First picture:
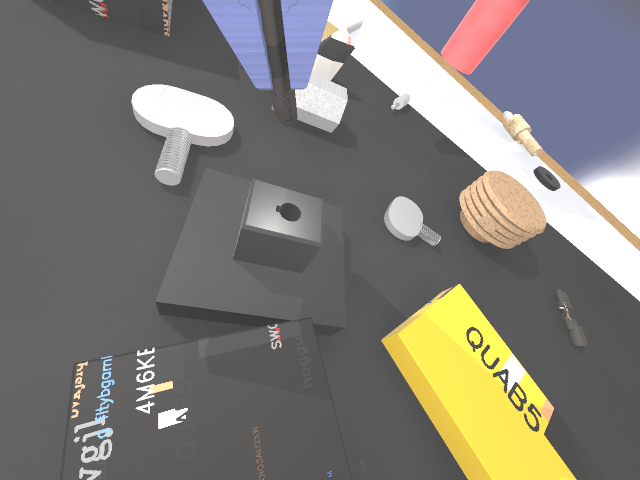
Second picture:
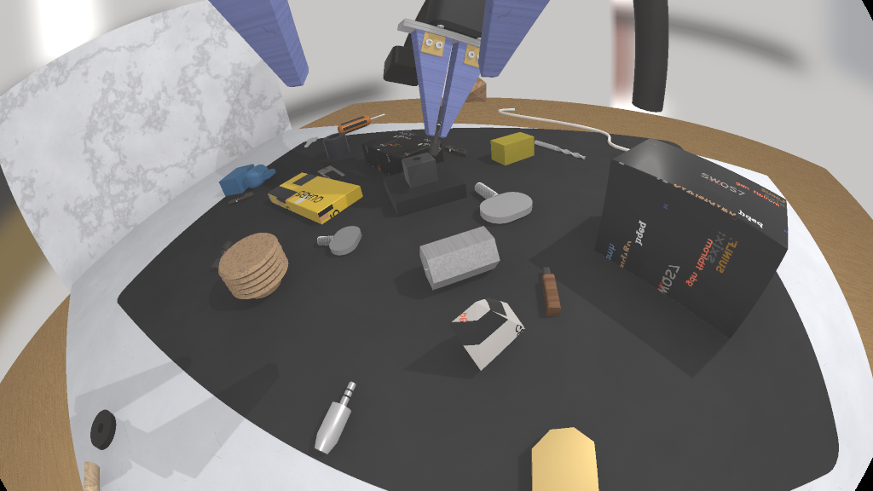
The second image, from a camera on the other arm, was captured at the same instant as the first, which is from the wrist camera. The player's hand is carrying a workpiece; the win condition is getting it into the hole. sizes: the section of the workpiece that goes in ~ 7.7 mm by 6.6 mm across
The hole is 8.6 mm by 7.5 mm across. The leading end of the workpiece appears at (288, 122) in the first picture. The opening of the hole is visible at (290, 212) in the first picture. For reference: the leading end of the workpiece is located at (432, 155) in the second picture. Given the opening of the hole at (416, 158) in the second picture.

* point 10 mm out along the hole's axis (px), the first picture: (300, 192)
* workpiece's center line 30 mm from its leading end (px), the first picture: (274, 22)
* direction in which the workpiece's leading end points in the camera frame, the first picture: [0.00, 0.39, 0.92]
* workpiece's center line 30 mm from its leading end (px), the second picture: (439, 118)
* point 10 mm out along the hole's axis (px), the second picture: (414, 148)
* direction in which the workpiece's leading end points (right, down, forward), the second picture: [-0.17, 0.92, 0.34]
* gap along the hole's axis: 11.3 mm
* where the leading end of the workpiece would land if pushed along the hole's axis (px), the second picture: (434, 168)
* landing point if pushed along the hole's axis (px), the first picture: (280, 147)

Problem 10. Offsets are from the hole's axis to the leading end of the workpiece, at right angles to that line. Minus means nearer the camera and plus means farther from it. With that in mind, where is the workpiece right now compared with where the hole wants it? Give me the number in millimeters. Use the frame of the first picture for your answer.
+28.0 mm

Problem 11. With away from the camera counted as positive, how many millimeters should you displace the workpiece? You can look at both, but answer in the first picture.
-28.0 mm

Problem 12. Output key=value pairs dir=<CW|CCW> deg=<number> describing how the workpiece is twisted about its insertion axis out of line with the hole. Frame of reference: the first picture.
dir=CW deg=12

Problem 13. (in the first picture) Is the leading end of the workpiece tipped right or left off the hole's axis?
right

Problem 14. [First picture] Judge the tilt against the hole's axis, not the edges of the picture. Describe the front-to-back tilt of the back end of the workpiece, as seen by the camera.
Leaning toward the camera

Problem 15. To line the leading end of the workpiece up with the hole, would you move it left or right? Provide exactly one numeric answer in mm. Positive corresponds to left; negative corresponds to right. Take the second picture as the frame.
+13.5

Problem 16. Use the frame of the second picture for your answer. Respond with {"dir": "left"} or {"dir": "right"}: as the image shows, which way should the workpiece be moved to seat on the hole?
{"dir": "left"}
